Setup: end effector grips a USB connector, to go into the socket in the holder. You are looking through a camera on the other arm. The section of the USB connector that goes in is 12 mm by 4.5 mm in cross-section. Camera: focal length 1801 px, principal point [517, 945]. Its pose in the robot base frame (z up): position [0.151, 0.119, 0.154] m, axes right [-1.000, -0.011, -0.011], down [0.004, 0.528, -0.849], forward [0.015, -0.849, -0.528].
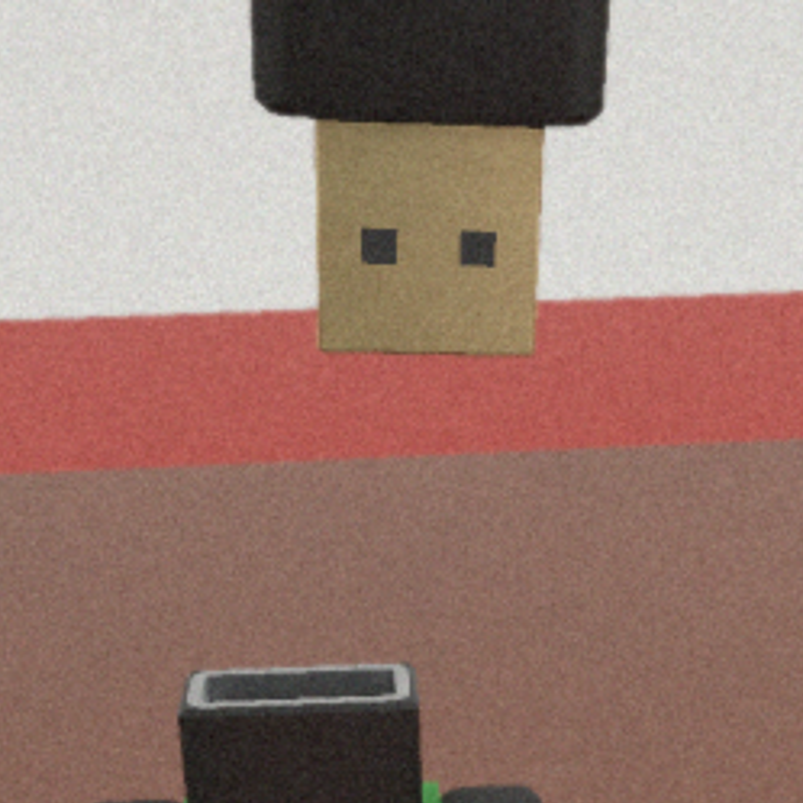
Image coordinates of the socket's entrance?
[299, 685]
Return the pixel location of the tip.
[425, 345]
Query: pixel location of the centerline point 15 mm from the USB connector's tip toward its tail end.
[429, 50]
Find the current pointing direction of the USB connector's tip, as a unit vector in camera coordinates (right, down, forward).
[-0.04, 0.85, 0.53]
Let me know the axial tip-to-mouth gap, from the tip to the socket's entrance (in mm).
22.1 mm
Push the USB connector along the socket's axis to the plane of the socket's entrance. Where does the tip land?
[437, 712]
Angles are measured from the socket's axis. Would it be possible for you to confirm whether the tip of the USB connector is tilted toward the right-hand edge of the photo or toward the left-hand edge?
It is tilted toward the left-hand edge.
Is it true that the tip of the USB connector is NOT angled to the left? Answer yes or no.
no
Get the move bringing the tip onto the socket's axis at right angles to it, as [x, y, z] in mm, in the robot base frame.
[9.2, -4.8, -0.2]
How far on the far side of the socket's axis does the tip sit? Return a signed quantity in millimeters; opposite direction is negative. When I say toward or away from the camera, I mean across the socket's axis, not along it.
-5.7
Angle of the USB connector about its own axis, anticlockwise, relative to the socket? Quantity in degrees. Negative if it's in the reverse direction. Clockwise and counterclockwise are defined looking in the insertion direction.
0
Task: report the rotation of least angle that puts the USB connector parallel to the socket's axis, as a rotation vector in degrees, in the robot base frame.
[3, 3, 0]
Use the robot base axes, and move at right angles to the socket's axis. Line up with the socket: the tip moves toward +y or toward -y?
-y
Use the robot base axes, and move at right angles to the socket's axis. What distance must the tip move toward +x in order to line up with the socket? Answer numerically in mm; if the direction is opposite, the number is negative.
9.2
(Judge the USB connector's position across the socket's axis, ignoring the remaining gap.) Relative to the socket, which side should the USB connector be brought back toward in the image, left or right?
Left
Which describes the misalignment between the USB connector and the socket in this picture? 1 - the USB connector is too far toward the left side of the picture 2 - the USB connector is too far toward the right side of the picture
2
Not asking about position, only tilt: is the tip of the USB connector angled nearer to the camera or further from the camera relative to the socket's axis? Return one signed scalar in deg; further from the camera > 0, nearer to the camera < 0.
3
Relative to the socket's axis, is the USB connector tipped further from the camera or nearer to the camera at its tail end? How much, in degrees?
Nearer, 3°
